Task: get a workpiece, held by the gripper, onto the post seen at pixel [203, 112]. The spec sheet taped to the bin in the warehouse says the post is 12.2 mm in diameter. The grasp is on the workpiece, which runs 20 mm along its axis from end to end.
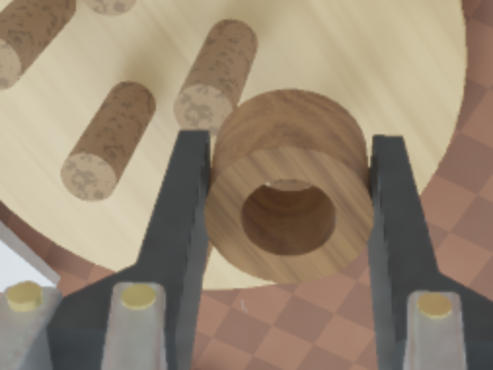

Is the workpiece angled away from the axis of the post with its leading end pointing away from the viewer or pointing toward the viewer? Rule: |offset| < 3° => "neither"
neither
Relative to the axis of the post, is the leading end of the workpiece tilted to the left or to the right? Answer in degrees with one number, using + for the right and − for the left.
-6
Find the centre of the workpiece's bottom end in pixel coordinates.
(290, 155)
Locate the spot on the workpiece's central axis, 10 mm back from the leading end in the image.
(289, 185)
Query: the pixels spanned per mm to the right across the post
5.0
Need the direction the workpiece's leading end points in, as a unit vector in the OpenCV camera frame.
[0.02, -0.55, 0.83]
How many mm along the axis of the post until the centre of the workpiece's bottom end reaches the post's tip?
13.3 mm
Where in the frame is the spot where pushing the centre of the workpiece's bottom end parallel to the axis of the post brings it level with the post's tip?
(297, 123)
